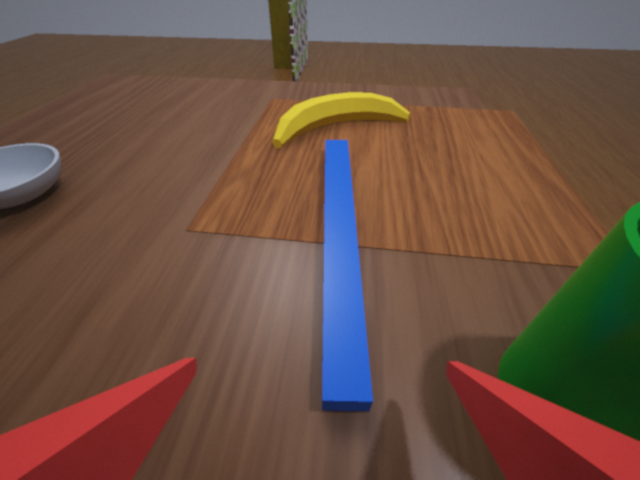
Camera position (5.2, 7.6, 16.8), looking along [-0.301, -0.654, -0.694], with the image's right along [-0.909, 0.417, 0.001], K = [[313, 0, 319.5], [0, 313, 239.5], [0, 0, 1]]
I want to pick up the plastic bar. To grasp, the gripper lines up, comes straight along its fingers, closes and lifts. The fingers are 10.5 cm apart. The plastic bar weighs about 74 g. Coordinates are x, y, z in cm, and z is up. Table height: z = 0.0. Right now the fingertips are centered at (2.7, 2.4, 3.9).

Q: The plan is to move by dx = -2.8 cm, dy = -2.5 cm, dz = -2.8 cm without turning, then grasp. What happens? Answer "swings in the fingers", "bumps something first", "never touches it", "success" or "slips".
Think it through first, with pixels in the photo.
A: Open fingertips: (253, 326) and (441, 328)
Their height above the table: 1.1 cm
Way in: clear.
The fingers overlap it by 0.8 cm from their tips.
Width at the pads: 2.3 cm
Once gripped, the pads press on it head-on.
Weight: about 74 g
Center of mass: (339, 225)
The pads can hold that.
Answer: success

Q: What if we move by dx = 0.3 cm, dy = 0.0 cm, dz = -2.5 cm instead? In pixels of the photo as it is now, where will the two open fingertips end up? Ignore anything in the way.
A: (204, 390) and (427, 393)

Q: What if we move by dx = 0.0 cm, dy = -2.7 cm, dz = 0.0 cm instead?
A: (187, 313) and (407, 316)
